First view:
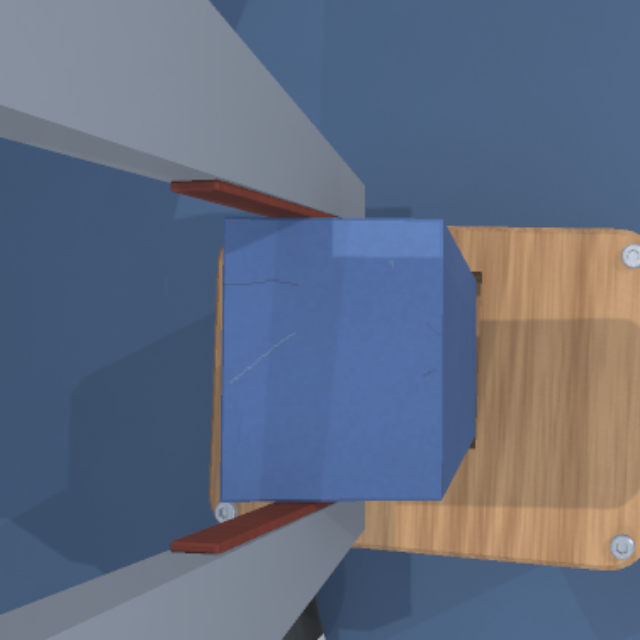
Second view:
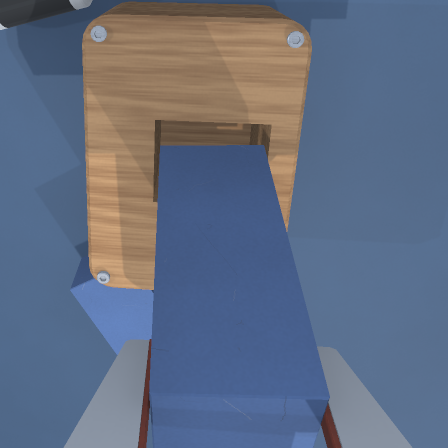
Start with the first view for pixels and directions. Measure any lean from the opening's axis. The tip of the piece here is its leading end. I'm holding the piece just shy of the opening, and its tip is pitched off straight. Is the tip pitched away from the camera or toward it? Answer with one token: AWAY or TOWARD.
AWAY

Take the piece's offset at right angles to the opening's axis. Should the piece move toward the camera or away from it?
away

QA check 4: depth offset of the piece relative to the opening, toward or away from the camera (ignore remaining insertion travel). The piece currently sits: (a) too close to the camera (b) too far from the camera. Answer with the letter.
a

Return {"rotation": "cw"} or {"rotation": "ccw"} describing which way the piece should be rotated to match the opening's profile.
{"rotation": "cw"}

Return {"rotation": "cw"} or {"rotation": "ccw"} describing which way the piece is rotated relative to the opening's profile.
{"rotation": "ccw"}
